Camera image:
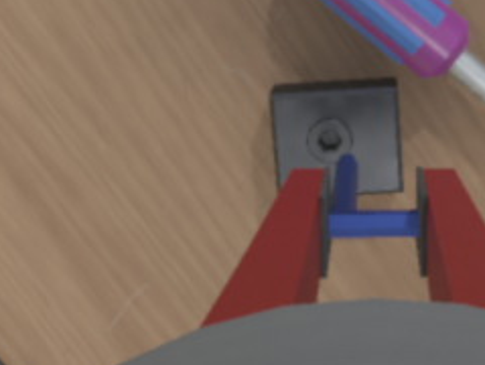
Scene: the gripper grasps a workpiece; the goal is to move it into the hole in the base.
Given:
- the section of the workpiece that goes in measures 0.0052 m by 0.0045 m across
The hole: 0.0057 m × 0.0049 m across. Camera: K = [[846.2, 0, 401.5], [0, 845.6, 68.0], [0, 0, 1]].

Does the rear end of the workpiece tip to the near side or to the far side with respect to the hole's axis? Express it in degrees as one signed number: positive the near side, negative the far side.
1

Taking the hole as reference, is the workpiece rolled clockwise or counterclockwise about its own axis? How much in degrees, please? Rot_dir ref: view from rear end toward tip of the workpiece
3 degrees clockwise

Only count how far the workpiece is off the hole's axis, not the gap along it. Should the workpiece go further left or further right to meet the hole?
left

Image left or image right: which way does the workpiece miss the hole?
Image right

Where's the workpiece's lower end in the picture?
(347, 163)

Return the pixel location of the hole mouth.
(329, 142)

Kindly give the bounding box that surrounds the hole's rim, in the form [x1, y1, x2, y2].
[319, 132, 339, 151]

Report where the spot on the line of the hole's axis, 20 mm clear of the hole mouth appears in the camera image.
(325, 165)

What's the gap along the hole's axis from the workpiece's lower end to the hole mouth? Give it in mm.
19.8 mm

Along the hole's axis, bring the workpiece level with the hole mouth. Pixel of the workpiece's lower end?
(349, 140)

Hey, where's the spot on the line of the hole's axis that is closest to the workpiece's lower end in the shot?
(325, 165)

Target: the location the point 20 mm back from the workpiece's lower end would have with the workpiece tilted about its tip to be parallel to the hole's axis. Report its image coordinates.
(344, 192)
